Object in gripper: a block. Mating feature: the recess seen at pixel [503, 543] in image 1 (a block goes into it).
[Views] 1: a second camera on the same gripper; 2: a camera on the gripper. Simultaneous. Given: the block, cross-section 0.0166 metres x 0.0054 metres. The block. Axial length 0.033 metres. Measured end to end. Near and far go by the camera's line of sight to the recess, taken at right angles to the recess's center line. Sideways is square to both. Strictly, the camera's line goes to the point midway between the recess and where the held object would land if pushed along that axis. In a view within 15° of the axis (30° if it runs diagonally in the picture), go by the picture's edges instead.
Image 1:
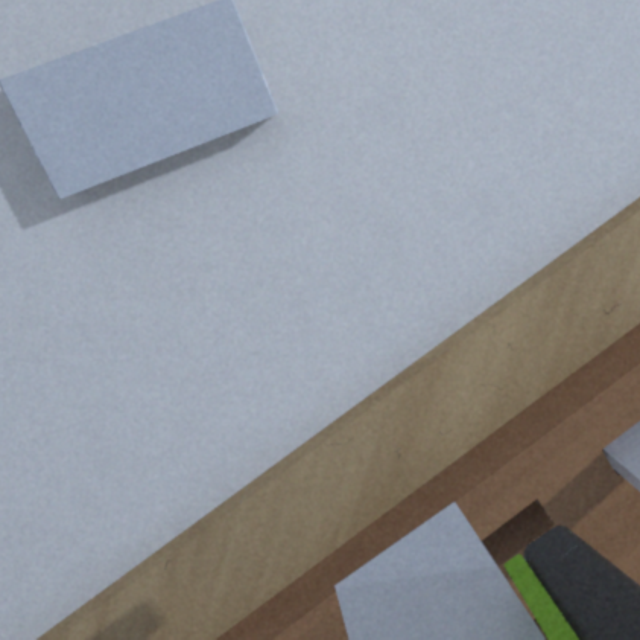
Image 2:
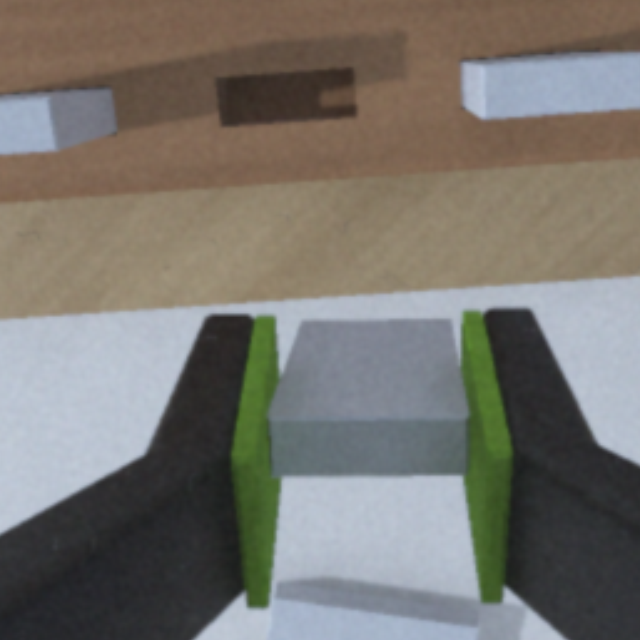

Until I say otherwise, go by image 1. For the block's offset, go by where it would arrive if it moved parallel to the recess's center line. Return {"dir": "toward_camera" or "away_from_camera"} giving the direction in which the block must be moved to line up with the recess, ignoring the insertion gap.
{"dir": "away_from_camera"}
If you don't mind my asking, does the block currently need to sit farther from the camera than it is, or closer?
farther
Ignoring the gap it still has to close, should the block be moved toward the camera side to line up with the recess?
No
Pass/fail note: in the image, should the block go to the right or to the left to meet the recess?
To the right
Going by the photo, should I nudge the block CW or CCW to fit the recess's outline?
Nudge it 3° CCW.
